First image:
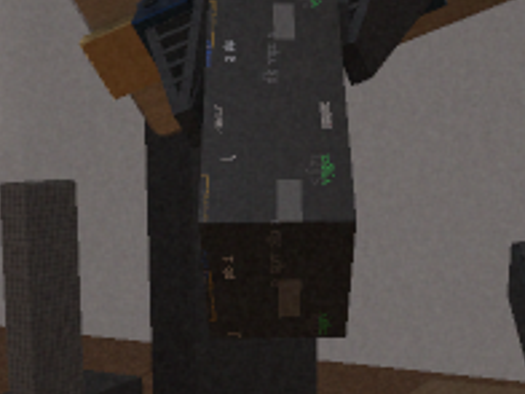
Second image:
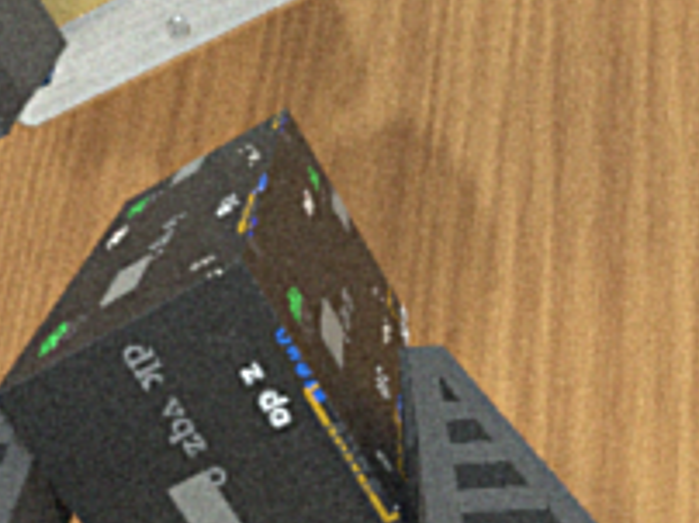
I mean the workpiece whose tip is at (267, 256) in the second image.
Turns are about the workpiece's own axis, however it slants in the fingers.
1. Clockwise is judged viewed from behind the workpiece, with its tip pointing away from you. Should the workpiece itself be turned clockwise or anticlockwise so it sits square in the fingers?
clockwise
